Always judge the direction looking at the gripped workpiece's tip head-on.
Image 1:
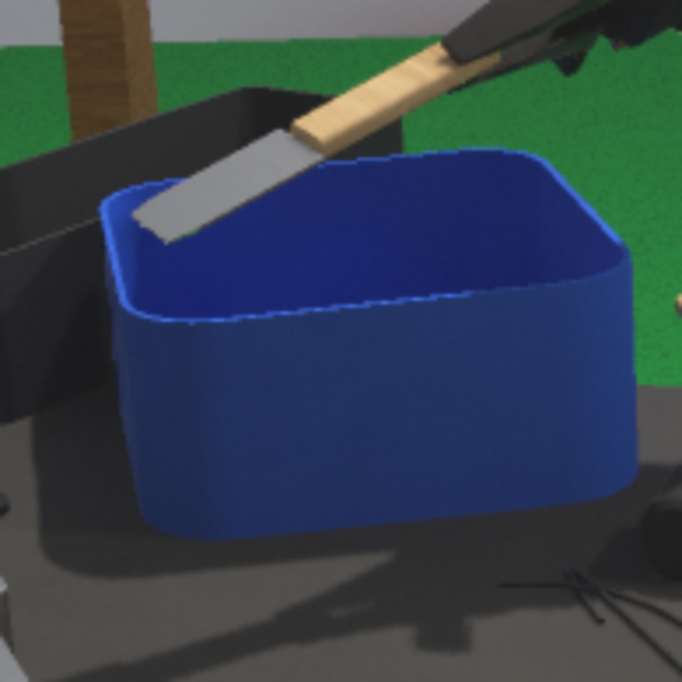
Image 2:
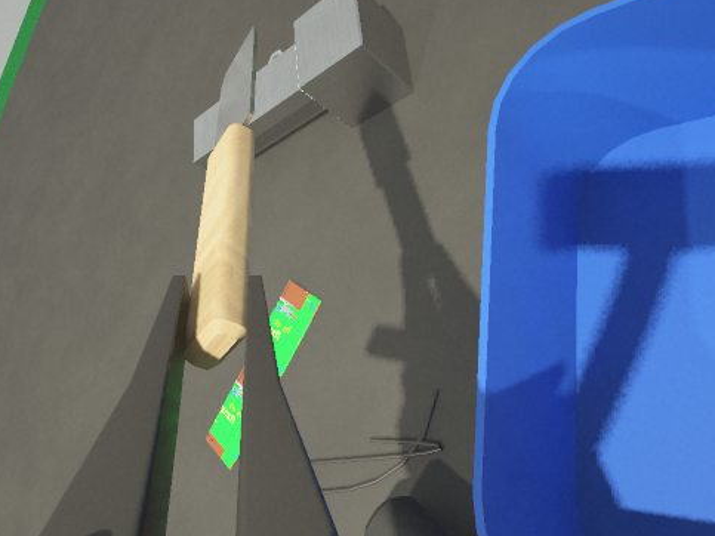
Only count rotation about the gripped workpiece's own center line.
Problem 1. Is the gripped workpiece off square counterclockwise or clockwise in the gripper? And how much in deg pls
counterclockwise, 31°
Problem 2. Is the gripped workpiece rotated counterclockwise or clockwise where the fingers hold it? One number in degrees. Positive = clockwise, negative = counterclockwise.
-31
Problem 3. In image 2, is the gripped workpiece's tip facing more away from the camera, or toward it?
away
